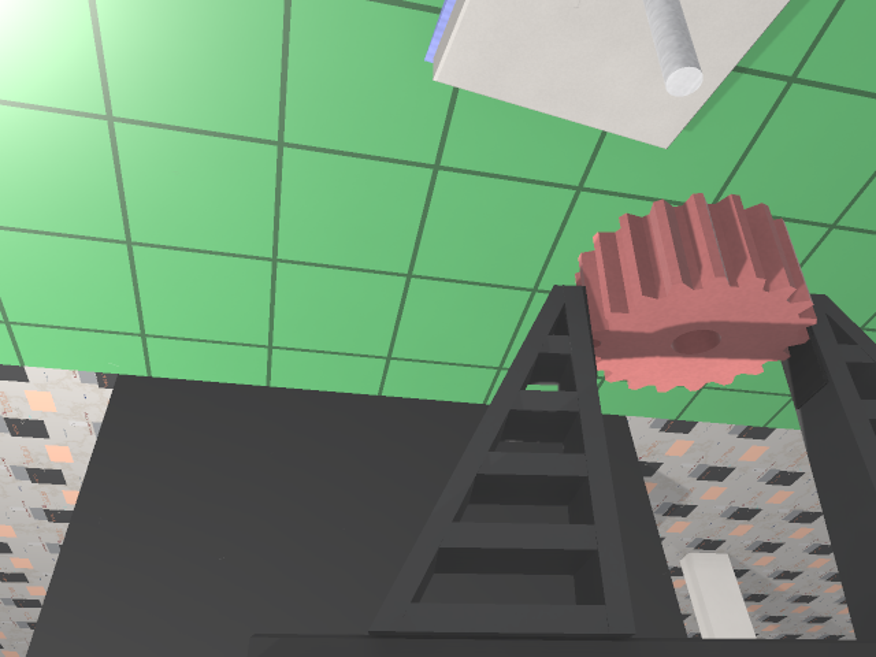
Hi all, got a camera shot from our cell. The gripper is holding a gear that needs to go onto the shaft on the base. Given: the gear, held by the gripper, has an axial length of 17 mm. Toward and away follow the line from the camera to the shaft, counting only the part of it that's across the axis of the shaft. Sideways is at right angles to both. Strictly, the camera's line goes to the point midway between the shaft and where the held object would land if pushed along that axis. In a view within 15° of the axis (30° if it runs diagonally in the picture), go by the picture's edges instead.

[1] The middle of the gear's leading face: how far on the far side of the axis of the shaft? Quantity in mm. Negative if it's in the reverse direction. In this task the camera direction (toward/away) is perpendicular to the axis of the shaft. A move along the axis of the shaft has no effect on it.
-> 2.5

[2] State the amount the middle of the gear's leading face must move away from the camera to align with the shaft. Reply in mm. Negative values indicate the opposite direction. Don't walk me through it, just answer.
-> -2.5

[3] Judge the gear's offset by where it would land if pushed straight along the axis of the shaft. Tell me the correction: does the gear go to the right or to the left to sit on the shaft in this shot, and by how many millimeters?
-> To the right, 9.3 millimeters

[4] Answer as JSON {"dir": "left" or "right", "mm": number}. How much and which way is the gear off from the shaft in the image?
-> {"dir": "left", "mm": 9.3}

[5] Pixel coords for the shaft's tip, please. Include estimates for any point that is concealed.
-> (684, 82)

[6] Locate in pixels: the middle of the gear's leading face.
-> (678, 264)

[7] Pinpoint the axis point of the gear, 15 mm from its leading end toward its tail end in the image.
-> (694, 333)

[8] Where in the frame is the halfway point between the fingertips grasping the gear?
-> (681, 305)

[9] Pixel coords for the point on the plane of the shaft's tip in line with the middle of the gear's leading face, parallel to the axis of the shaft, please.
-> (641, 106)

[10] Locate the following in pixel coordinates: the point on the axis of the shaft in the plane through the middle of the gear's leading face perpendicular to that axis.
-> (730, 242)
